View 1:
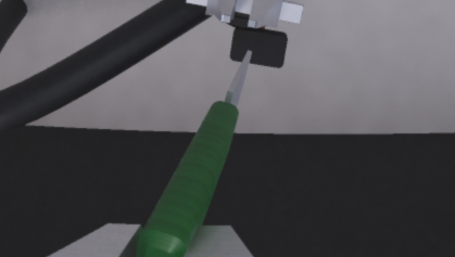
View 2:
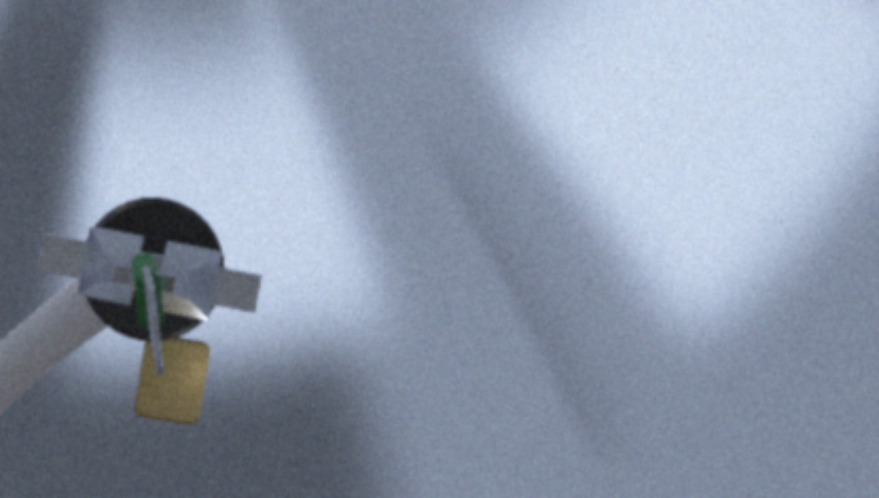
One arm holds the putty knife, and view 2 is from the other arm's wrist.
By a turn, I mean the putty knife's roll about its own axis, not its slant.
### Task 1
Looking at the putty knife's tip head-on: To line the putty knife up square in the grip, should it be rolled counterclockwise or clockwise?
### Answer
Clockwise
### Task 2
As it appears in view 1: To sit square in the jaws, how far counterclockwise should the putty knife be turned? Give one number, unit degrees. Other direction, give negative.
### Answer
17
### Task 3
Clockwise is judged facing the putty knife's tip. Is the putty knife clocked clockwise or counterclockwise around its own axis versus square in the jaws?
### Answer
Counterclockwise
